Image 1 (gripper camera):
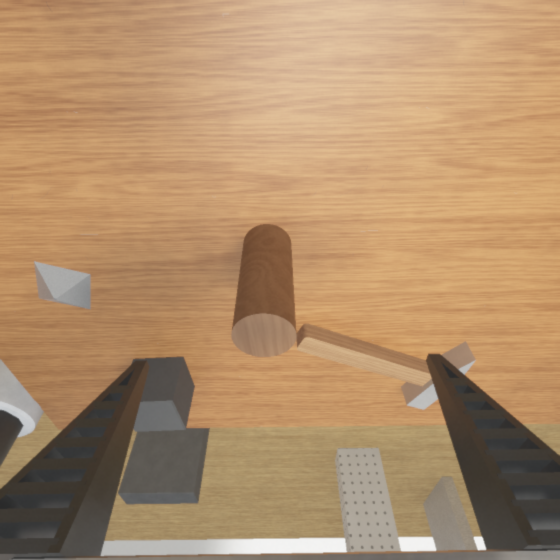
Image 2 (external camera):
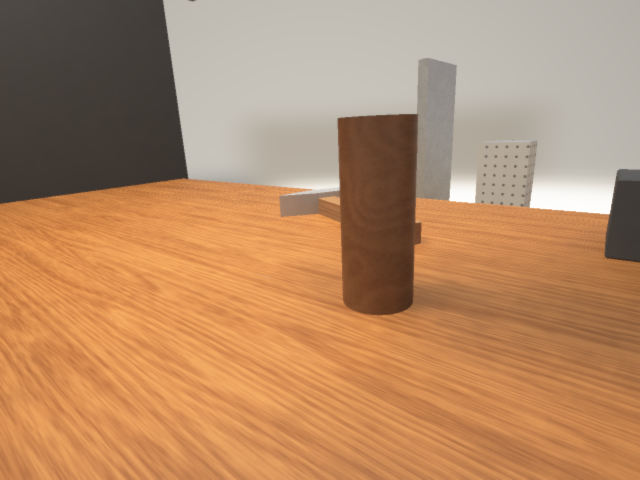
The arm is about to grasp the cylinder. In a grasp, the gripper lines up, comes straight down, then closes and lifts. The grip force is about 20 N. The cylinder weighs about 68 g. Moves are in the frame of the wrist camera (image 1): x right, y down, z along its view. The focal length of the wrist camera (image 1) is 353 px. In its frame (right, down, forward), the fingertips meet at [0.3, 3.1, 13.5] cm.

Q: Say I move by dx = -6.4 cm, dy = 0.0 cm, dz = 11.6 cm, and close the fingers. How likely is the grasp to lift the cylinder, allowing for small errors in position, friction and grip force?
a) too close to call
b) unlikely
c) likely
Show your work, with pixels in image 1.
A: Open fingertips: [118, 325] and [268, 321]
Their height above the table: 6.3 cm
Way in: a finger hits the cylinder at [267, 357].
Answer: b

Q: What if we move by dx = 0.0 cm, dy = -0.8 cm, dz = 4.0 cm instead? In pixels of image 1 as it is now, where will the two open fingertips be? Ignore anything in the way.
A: [178, 327] and [393, 322]

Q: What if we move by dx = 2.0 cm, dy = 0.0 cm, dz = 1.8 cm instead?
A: [208, 353] and [454, 347]
